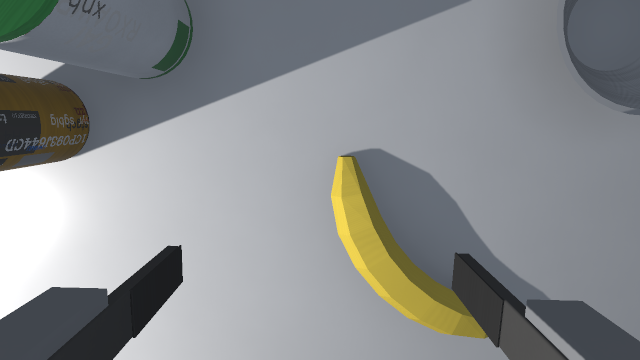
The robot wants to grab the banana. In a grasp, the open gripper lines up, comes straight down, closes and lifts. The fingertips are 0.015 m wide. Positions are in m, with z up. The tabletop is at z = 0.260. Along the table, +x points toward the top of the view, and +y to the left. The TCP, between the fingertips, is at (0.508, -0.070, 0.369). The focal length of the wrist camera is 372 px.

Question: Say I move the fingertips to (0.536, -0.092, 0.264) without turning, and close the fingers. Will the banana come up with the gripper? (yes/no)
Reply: yes

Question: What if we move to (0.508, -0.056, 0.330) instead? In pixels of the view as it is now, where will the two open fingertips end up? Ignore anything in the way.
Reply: (181, 233) and (396, 238)

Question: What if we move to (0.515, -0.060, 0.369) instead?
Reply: (155, 247) and (427, 254)

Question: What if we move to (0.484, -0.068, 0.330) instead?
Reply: (209, 278) and (419, 283)

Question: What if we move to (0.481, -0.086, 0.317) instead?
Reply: (248, 274) and (445, 279)

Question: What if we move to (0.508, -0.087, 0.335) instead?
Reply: (242, 236) and (462, 241)

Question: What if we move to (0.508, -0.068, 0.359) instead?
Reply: (185, 254) and (438, 260)

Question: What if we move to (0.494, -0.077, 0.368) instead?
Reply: (201, 295) and (464, 302)
